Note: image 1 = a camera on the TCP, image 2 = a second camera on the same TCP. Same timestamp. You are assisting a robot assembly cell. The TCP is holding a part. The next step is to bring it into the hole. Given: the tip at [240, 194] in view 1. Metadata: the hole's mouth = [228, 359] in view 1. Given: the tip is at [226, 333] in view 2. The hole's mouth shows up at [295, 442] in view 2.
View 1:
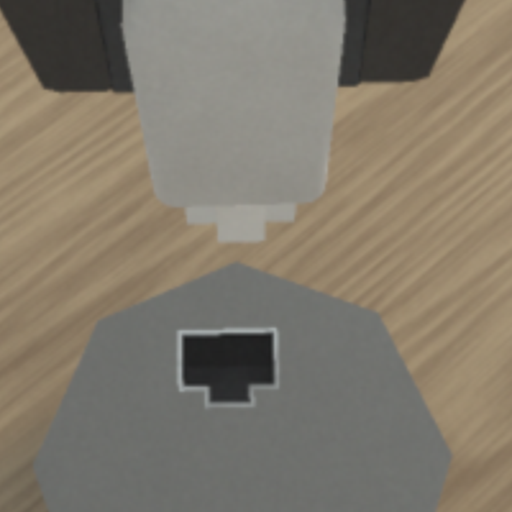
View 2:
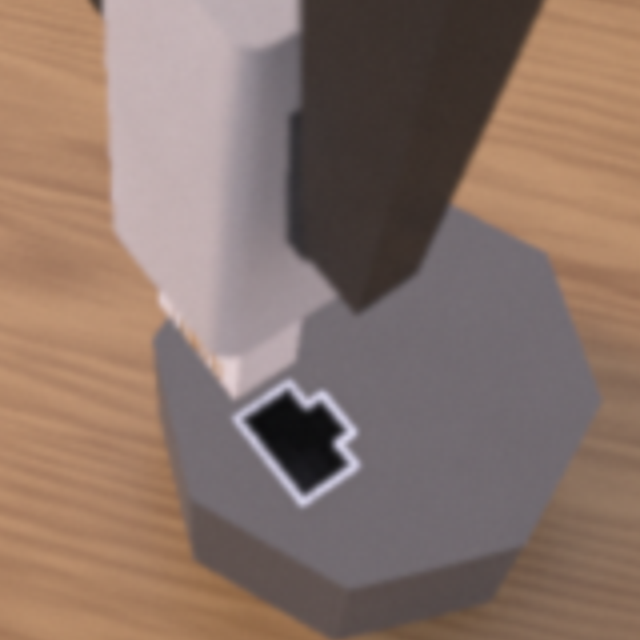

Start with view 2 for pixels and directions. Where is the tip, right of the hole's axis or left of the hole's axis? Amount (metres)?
Left, 0.0076 m
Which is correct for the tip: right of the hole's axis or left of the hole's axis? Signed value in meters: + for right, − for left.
-0.0076
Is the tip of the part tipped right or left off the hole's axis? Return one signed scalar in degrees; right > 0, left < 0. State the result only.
-2
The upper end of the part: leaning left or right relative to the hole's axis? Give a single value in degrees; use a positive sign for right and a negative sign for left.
2
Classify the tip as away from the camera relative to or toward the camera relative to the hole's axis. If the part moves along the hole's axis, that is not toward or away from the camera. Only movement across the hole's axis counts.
Toward
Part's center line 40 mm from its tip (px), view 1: [233, 14]
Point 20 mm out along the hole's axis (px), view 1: [224, 308]
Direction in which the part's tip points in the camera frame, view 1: [0.03, 0.47, 0.88]
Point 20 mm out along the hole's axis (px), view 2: [305, 367]
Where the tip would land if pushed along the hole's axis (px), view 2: [225, 466]
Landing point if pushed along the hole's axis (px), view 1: [243, 298]
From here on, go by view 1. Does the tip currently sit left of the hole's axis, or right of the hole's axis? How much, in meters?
Right, 0.0024 m
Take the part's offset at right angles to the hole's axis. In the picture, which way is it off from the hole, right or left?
right
